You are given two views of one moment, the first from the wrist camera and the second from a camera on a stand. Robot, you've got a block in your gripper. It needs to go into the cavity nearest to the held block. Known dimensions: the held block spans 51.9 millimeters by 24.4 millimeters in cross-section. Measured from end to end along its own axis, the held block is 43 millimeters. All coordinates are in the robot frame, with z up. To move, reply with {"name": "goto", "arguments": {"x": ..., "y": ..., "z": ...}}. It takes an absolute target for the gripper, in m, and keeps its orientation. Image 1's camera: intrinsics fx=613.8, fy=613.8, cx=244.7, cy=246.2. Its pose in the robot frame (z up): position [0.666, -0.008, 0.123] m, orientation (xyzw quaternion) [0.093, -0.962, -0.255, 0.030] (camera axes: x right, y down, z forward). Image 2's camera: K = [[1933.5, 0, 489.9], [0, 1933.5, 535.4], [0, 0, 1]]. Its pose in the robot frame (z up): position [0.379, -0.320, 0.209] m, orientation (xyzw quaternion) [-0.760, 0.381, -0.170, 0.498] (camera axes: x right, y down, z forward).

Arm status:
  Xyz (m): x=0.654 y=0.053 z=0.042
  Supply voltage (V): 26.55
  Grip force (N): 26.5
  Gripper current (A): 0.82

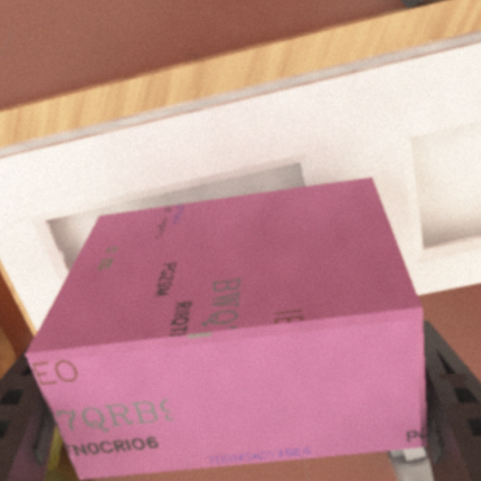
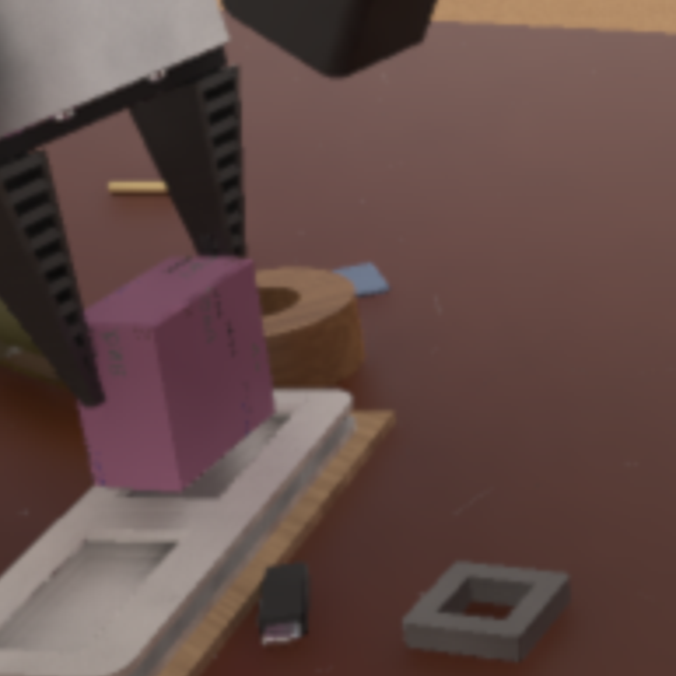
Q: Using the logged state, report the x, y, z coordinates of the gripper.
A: x=0.654 y=0.053 z=0.042

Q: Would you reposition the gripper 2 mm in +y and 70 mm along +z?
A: {"name": "goto", "arguments": {"x": 0.654, "y": 0.055, "z": 0.112}}
